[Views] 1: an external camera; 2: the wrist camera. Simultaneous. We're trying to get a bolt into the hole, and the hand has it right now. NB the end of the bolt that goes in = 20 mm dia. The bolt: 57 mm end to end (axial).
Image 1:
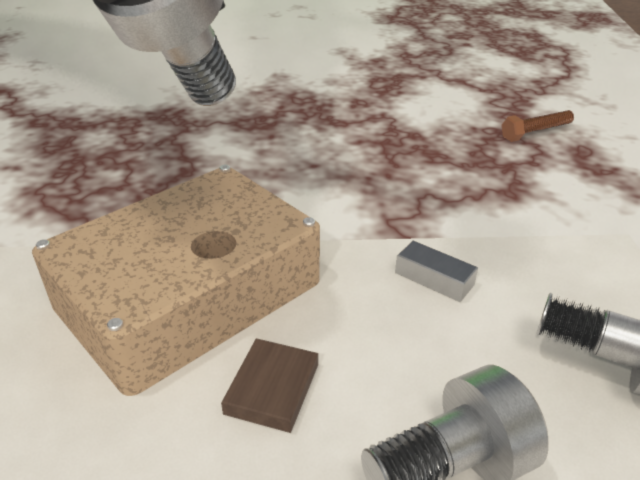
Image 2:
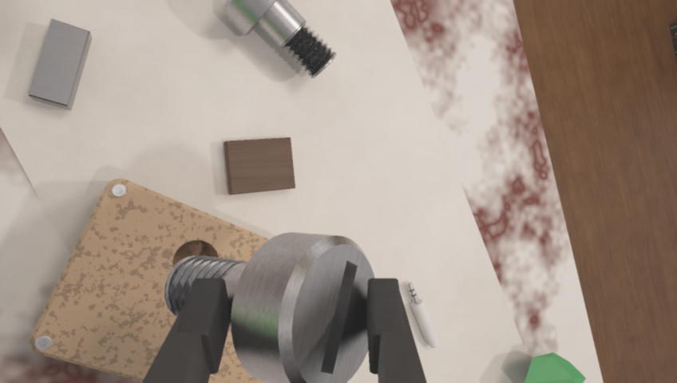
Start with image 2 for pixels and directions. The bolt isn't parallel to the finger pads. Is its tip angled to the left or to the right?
Left

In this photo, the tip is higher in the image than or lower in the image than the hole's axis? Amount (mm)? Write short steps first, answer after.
Tip at (191, 286), hole at (196, 262)
Gap along the axis ≈ 70.6 mm
Pushed straight in, it lands at (173, 258)
Its miss has a component of 5.1 px toward the top of the picture
Scale that way ≈ 2.23 px/mm
Offset = 5.1 / 2.23 = 2.3 mm
=> Higher, 2.3 mm

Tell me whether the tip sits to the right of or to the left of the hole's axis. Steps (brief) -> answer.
Tip at (191, 286), hole at (196, 262)
Gap along the axis ≈ 70.6 mm
Pushed straight in, it lands at (173, 258)
Its miss has a component of 22.7 px to the left
Scale that way ≈ 2.33 px/mm
Offset = 22.7 / 2.33 = 9.7 mm
=> Left

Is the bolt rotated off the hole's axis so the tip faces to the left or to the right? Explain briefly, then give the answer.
Tip at (191, 286)
50 mm back along its center line: (316, 311)
If it were straight, that would be at (217, 329)
The difference has a component of 107.6 px to the right
At about 4.28 px/mm, that's 107.6 / 4.28 = 25.1 mm
Its rear end leans asin(25.1 / 50) = 30° that way, so its tip points to the left
=> Left
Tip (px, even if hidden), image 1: (212, 86)
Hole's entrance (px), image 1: (213, 244)
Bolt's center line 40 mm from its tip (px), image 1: (168, 7)
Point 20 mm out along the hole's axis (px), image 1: (208, 207)
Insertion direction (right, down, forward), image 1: [0.00, 0.80, 0.60]
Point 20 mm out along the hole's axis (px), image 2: (201, 268)
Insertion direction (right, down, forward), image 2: [-0.40, 0.01, 0.92]
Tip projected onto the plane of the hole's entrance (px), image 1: (229, 233)

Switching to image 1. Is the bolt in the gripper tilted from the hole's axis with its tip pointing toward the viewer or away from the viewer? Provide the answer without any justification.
Away

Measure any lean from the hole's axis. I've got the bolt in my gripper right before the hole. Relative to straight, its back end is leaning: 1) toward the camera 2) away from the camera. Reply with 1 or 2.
1

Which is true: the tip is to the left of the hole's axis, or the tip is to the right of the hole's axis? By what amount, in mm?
Right, 7.4 mm

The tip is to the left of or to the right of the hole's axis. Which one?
Right
